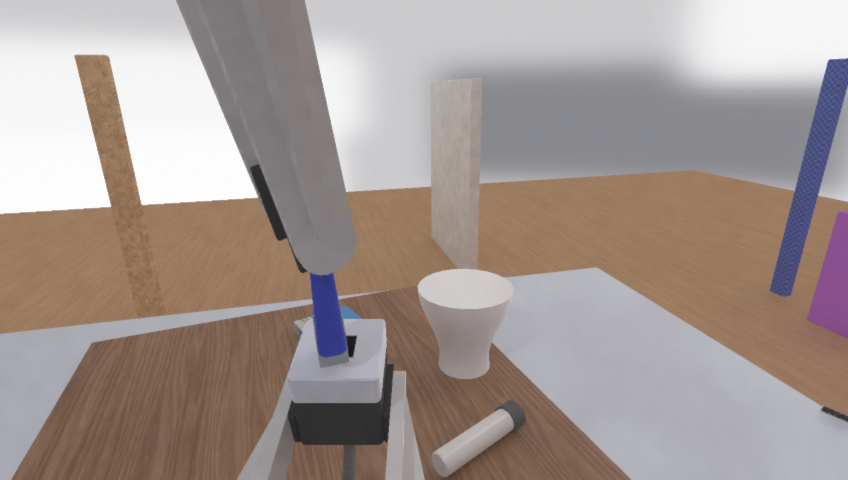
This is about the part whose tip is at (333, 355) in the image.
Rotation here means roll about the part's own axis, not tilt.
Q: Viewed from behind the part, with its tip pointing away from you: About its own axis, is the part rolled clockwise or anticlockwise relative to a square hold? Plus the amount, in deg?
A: Clockwise, 16°

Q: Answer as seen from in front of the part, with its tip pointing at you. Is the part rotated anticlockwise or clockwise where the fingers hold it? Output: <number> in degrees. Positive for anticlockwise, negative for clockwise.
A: +16

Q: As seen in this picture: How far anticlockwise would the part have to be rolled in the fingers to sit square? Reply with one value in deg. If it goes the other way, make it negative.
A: +16
